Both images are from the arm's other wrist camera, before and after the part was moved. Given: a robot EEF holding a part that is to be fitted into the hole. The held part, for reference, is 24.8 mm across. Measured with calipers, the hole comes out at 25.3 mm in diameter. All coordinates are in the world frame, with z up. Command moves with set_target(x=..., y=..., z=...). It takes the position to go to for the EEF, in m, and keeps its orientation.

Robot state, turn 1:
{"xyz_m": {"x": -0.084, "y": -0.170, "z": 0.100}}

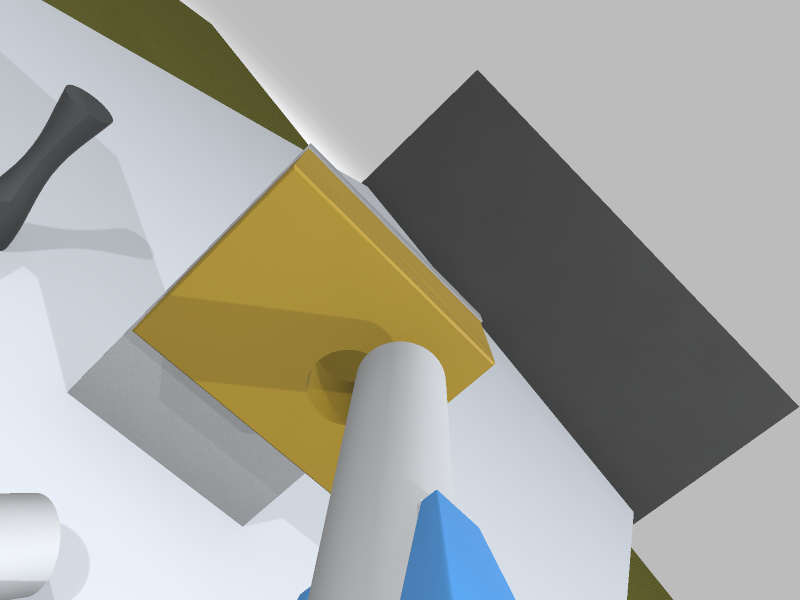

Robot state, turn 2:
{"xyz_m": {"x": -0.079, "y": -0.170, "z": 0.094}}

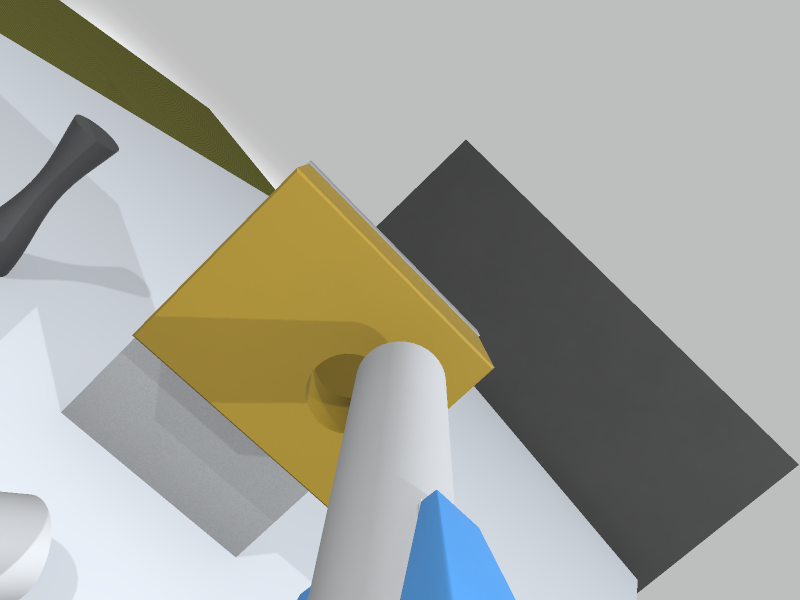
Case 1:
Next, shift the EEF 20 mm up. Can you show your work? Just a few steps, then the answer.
Now at {"x": -0.079, "y": -0.170, "z": 0.094}
Move by {"x": 0.000, "y": 0.000, "z": 0.020}
x: -0.079 + 0.000 = -0.079
y: -0.170 + 0.000 = -0.170
z: 0.094 + 0.020 = 0.114
=> set_target(x=-0.079, y=-0.170, z=0.114)
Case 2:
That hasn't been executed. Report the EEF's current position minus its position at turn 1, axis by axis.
{"x": 0.005, "y": 0.000, "z": -0.006}
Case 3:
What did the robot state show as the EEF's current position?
{"x": -0.079, "y": -0.170, "z": 0.094}
